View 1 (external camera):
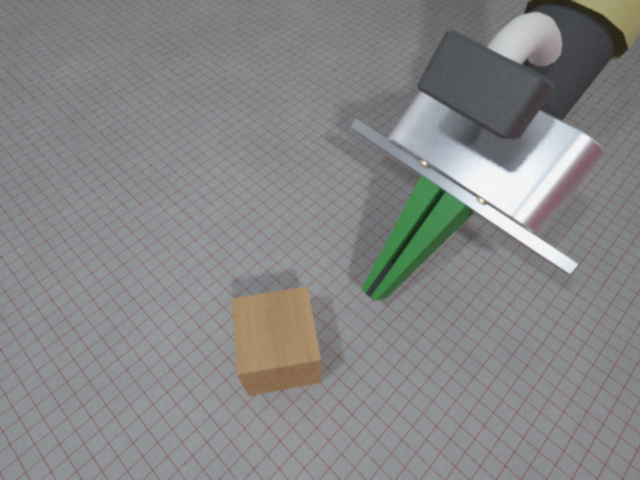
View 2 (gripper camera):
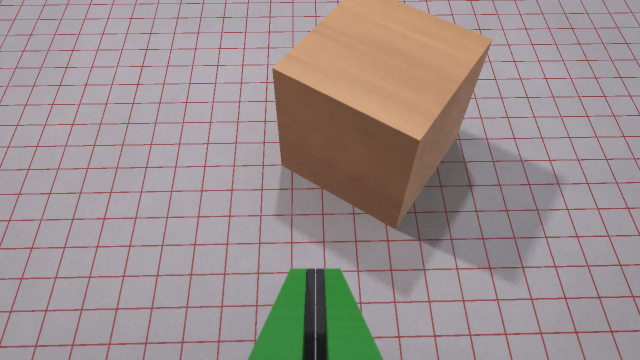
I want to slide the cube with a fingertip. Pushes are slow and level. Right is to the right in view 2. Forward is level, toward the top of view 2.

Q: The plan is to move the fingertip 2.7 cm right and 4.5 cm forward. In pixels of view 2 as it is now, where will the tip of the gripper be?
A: (419, 139)

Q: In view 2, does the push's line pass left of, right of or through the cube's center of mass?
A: Right of it

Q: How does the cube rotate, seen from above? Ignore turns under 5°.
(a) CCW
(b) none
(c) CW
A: a

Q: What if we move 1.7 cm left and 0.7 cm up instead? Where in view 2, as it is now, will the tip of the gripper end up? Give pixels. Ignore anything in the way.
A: (227, 293)
